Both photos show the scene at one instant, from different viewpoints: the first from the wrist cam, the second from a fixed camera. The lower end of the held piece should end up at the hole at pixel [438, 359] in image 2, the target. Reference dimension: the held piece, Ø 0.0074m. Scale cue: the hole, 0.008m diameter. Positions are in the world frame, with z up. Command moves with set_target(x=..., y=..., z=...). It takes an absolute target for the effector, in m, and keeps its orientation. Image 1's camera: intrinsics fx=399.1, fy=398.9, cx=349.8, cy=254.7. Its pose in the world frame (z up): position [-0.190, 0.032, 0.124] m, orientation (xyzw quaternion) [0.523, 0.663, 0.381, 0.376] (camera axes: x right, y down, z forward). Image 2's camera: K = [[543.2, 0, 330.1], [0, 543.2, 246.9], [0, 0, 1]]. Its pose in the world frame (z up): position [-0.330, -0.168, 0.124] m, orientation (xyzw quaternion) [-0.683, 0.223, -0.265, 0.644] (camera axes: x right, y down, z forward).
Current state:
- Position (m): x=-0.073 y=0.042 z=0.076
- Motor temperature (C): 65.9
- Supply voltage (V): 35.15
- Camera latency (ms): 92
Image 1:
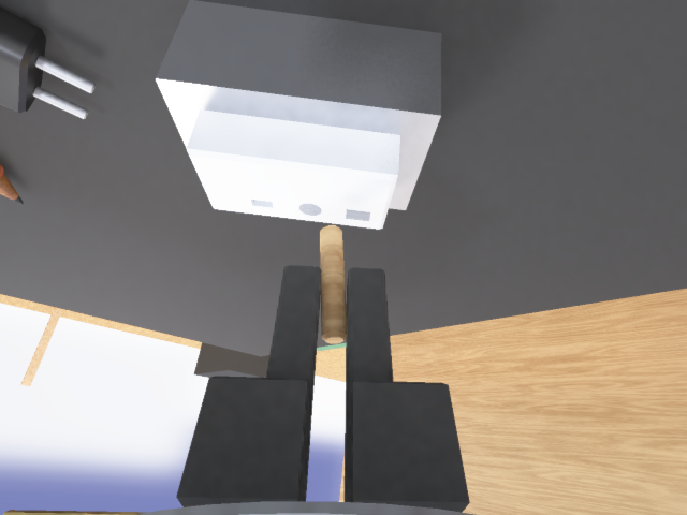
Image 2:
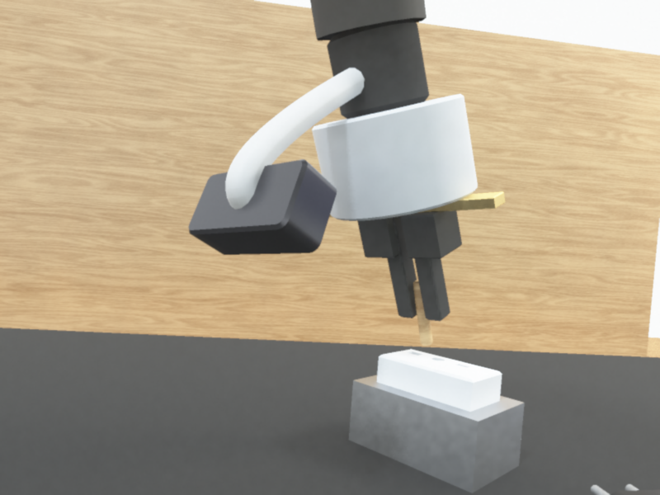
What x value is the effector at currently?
-0.073
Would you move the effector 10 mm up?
set_target(x=-0.073, y=0.042, z=0.086)
